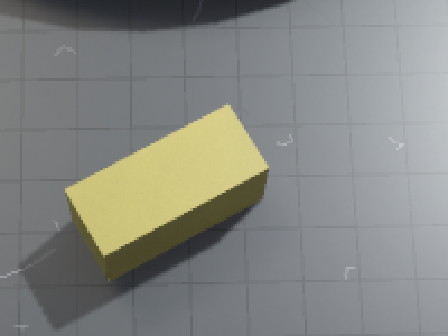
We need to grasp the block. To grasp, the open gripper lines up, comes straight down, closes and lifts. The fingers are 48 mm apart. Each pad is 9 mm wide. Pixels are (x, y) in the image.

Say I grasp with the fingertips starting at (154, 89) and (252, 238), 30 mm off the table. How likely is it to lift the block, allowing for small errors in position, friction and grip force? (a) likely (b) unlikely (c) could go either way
b
